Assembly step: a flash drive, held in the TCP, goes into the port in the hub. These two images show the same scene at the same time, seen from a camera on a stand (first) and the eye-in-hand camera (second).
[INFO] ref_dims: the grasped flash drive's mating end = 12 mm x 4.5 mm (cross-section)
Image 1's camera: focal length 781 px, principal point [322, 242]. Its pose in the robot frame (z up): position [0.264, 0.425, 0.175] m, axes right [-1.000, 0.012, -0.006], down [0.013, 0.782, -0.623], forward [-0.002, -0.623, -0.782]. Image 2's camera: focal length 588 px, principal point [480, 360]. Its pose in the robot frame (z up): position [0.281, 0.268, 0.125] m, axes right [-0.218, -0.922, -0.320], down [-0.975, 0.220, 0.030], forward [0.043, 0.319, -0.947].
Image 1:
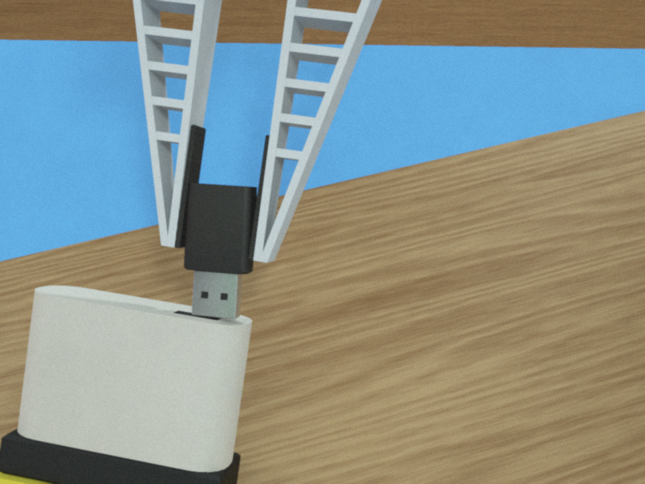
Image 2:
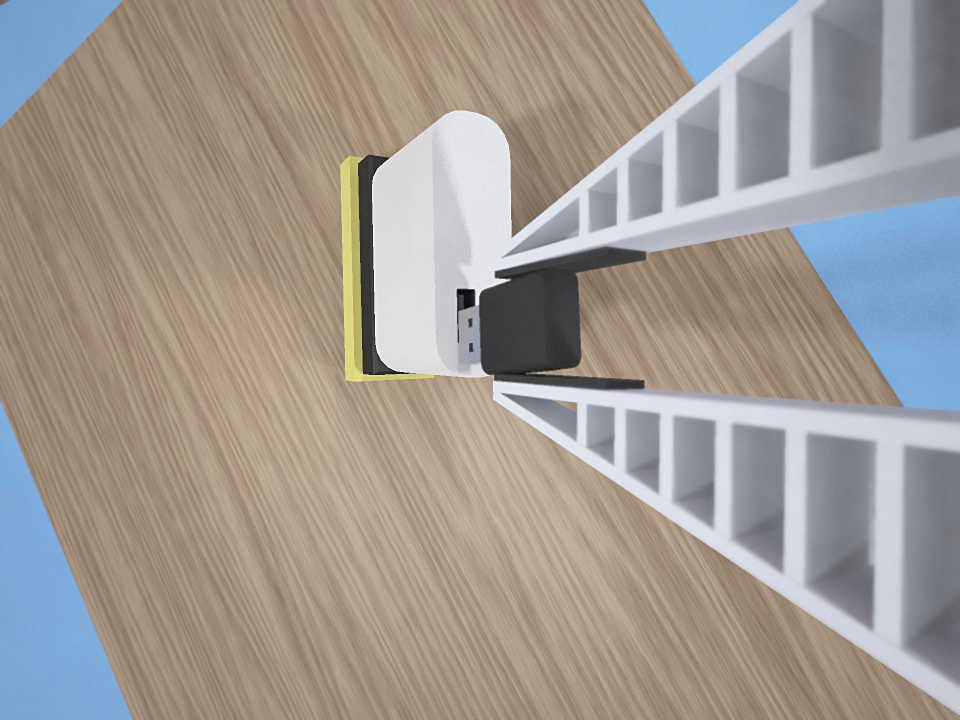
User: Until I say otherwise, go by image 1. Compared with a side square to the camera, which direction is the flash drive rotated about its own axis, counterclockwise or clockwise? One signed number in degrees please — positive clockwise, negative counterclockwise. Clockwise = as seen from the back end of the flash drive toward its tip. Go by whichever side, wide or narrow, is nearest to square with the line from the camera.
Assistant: 17

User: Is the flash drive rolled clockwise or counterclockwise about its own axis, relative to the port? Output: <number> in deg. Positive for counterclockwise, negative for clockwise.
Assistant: -2

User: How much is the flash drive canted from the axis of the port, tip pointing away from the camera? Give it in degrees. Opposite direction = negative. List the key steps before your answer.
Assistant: If it were straight, the flash drive would be seen about 80° from end-on
It's seen about 81° from end-on
Its back end leans 81 - 80 = 1° farther from the camera, so its tip points closer to the camera
So: -1

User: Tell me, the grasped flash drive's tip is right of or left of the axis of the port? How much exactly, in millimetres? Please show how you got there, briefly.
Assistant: Tip at [215, 316], port at [197, 315]
Gap along the axis ≈ 0.6 mm
Pushed straight in, it lands at [215, 318]
Its miss has a component of 18.0 px right
Scale that way ≈ 3.81 px/mm
Offset = 18.0 / 3.81 = 4.7 mm
So: 4.7 mm right

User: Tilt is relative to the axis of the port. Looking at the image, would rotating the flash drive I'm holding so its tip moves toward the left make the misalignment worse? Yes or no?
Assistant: No

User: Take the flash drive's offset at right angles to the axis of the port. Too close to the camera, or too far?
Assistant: Too close.
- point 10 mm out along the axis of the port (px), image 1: [202, 278]
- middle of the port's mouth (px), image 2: [466, 316]
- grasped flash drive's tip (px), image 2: [467, 338]
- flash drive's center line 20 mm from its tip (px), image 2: [516, 327]
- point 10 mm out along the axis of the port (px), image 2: [489, 313]
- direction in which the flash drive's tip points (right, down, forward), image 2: [-0.49, 0.07, 0.87]
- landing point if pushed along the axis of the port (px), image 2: [466, 338]

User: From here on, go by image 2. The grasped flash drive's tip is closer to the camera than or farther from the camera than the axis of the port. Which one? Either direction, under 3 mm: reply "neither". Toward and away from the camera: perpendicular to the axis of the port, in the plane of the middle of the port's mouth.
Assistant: neither

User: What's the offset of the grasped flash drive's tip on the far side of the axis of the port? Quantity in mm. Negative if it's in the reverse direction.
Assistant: -0.5

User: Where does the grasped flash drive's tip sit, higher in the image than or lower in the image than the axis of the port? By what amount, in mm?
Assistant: 4.9 mm lower

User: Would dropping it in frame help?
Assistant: No
